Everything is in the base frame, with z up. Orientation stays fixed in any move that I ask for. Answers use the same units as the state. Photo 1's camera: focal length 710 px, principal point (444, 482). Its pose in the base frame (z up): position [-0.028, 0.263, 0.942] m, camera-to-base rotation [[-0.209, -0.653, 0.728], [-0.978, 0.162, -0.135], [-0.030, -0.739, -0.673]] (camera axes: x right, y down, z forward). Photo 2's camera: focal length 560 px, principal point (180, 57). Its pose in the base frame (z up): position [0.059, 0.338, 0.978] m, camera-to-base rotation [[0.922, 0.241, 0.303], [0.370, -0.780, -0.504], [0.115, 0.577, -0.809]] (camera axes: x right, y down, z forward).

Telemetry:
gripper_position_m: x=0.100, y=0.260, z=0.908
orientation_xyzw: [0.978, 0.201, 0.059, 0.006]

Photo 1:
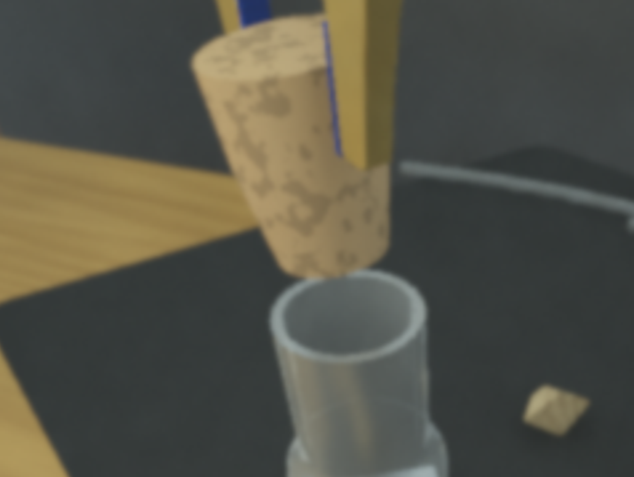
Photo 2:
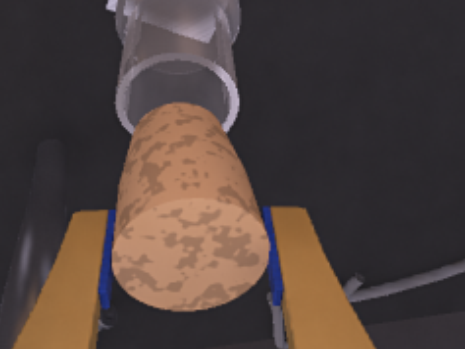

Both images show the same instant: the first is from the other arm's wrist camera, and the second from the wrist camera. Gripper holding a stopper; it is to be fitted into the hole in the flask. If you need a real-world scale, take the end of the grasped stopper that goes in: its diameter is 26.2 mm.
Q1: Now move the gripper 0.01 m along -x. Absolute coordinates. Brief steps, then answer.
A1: Now at x=0.100, y=0.260, z=0.908
Move by x=-0.010, y=0.000, z=0.000
x: 0.100 - 0.010 = 0.090
y: 0.260 + 0.000 = 0.260
z: 0.908 + 0.000 = 0.908
Answer: x=0.090, y=0.260, z=0.908
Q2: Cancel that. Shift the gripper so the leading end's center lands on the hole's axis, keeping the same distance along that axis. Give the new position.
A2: x=0.100, y=0.259, z=0.908
